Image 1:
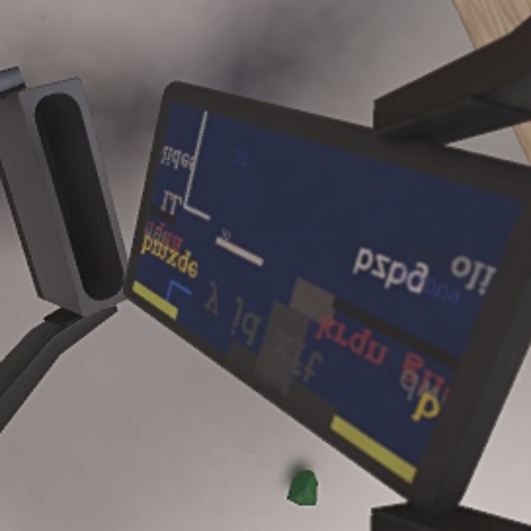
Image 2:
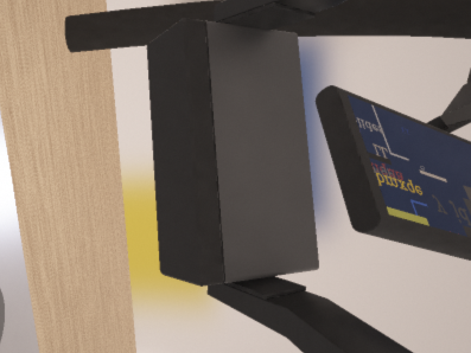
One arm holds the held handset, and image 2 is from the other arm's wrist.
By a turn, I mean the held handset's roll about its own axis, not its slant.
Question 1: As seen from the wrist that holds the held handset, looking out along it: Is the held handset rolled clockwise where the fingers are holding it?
No
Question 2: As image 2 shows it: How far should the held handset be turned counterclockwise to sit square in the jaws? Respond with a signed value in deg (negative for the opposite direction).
2.0
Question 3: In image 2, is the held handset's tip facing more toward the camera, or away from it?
Toward
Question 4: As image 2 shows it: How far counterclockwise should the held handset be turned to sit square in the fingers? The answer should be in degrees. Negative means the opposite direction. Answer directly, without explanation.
2.0
